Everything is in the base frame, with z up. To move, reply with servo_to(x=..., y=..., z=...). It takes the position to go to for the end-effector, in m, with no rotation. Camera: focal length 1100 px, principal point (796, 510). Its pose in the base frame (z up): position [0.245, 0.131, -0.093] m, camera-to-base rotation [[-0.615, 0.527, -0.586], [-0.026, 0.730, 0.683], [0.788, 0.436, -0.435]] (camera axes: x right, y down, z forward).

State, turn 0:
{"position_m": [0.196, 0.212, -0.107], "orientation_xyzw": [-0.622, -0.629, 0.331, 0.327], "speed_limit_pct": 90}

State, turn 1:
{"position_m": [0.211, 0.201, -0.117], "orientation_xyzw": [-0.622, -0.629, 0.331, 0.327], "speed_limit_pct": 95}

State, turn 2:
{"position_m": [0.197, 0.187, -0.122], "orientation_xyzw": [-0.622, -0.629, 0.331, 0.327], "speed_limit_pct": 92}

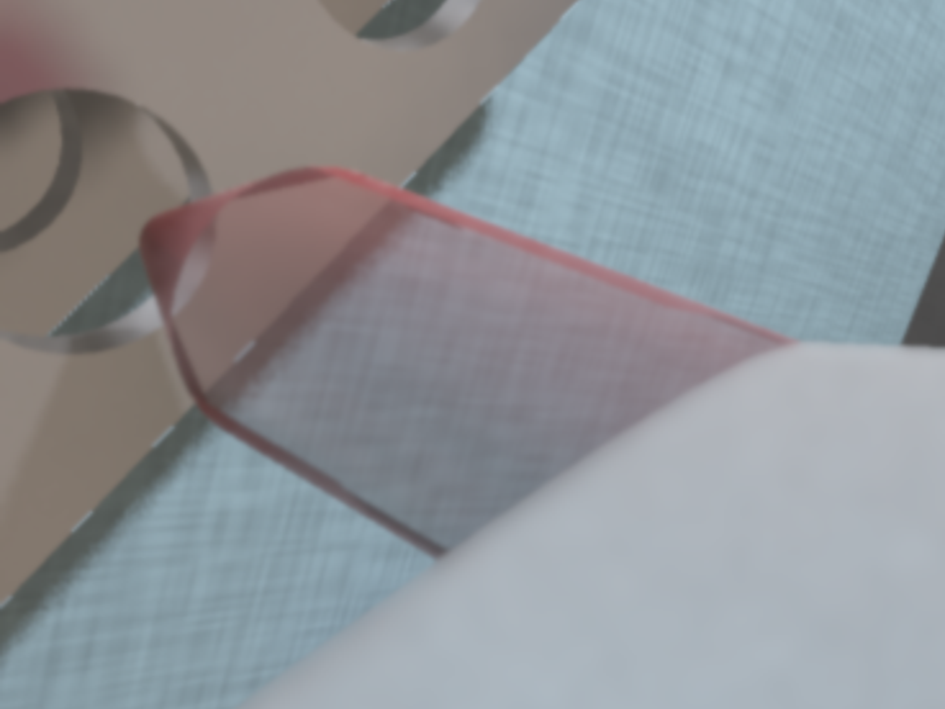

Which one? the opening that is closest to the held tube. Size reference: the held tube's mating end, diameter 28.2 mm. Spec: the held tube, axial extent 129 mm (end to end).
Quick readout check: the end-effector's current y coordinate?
0.187
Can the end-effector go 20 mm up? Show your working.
Now at [0.197, 0.187, -0.122]
Move by [0.000, 0.000, 0.020]
x: 0.197 + 0.000 = 0.197
y: 0.187 + 0.000 = 0.187
z: -0.122 + 0.020 = -0.102
Answer: servo_to(x=0.197, y=0.187, z=-0.102)
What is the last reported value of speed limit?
92%
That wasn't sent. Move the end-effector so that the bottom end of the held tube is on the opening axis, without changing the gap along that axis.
servo_to(x=0.201, y=0.187, z=-0.122)
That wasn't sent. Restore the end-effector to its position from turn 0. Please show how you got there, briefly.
Now at [0.197, 0.187, -0.122]
Move by [-0.001, 0.025, 0.015]
x: 0.197 - 0.001 = 0.196
y: 0.187 + 0.025 = 0.212
z: -0.122 + 0.015 = -0.107
Answer: servo_to(x=0.196, y=0.212, z=-0.107)
